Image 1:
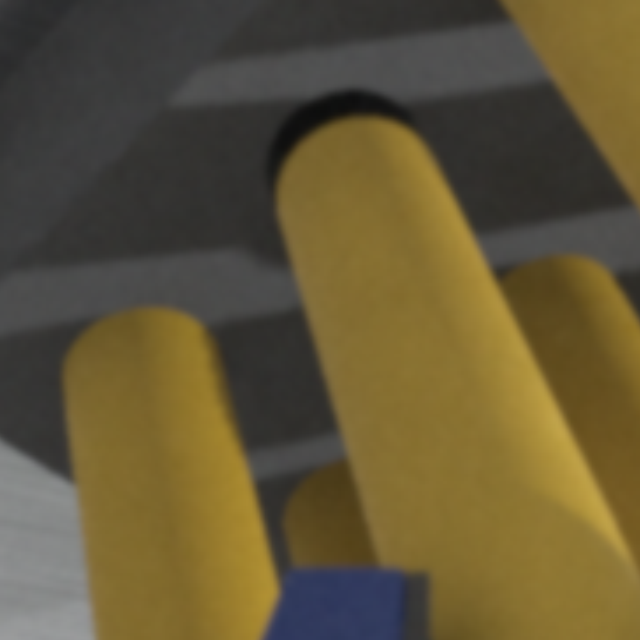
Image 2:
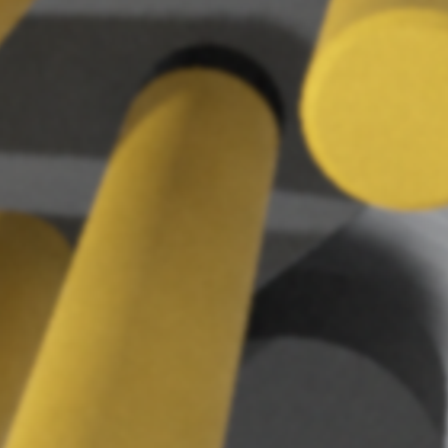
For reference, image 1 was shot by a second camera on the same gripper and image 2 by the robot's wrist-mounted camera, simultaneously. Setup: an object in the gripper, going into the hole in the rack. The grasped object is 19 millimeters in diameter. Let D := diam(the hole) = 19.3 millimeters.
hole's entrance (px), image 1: [346, 163]
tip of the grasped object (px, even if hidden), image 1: [357, 191]
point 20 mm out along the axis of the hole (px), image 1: [380, 245]
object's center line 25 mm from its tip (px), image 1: [394, 285]
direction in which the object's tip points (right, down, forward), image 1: [-0.22, -0.36, 0.91]
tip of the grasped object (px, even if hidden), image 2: [201, 136]
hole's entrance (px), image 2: [209, 115]
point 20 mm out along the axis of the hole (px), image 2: [184, 173]
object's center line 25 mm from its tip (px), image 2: [175, 231]
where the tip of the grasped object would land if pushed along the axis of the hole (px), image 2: [210, 116]
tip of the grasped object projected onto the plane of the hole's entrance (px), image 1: [346, 162]
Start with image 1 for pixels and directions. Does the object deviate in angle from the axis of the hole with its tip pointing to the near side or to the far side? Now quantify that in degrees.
5° to the far side
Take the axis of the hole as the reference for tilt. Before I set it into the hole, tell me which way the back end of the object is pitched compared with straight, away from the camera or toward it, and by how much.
Toward the camera by 5°
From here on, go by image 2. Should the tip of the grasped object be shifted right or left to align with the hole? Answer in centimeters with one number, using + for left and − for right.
+0.01
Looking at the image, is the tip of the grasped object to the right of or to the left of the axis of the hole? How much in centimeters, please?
0.01 cm right
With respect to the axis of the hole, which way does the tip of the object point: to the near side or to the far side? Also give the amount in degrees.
4° to the near side
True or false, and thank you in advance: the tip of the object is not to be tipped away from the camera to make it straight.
False
